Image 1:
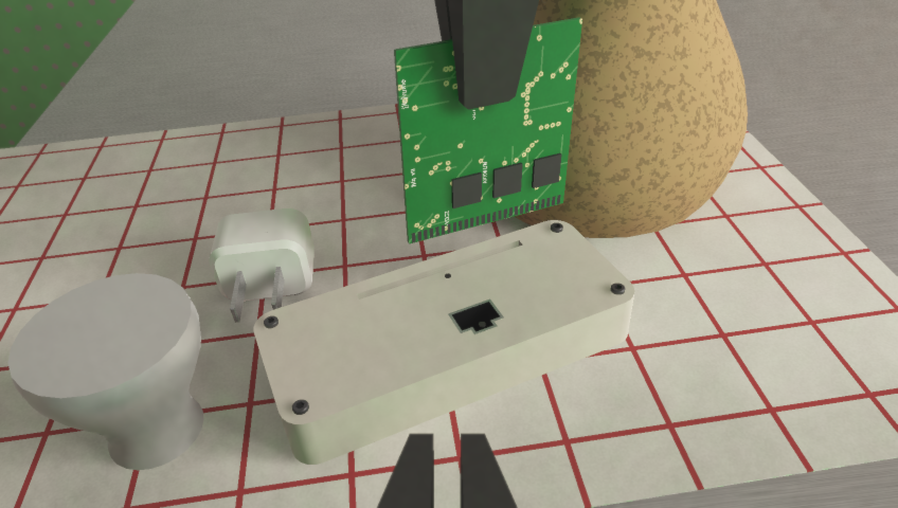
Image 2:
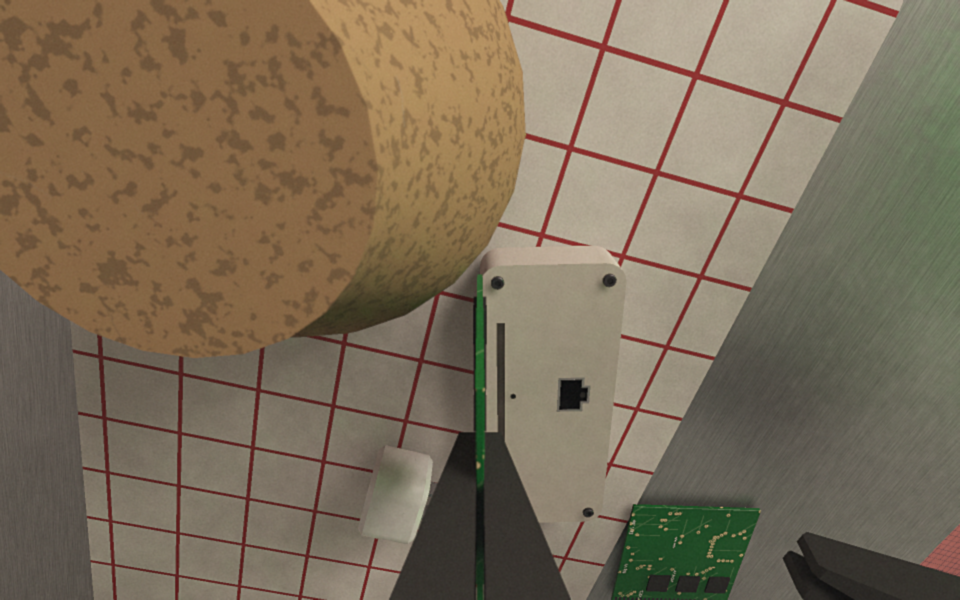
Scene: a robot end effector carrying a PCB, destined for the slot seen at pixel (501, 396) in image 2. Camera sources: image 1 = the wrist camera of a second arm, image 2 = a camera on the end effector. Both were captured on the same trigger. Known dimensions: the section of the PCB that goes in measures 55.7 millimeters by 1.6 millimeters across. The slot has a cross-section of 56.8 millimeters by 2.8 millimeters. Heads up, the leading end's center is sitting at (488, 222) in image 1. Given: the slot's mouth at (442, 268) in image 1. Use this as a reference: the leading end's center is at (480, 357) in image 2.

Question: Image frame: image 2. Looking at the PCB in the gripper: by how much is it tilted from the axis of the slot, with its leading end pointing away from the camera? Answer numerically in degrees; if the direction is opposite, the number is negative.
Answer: +2
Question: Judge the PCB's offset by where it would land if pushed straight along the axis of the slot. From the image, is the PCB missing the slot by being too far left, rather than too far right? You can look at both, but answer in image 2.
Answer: Yes
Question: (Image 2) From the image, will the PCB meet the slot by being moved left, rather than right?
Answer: No
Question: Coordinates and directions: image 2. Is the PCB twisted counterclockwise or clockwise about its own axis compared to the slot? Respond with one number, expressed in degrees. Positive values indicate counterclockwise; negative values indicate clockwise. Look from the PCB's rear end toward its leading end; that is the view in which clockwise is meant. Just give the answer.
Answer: -1
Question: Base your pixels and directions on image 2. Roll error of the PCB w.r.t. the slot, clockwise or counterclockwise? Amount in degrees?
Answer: 1° clockwise
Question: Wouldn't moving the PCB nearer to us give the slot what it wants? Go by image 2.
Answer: No
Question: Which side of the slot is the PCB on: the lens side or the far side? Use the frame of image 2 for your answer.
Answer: the lens side
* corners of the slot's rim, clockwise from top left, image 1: (356, 294), (519, 240), (523, 244), (359, 299)
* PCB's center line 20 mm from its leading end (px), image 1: (489, 169)
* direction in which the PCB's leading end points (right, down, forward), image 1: [0.02, 0.79, 0.61]
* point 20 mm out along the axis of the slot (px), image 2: (503, 434)
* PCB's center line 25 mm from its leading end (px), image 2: (480, 402)
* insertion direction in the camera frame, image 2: [0.00, -0.41, 0.91]
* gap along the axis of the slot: 7.0 mm
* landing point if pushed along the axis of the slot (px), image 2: (479, 346)
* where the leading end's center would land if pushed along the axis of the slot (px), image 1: (488, 238)
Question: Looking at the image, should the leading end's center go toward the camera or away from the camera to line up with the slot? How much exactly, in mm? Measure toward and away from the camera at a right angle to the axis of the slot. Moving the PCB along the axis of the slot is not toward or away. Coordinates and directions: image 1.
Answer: 14.2 mm toward
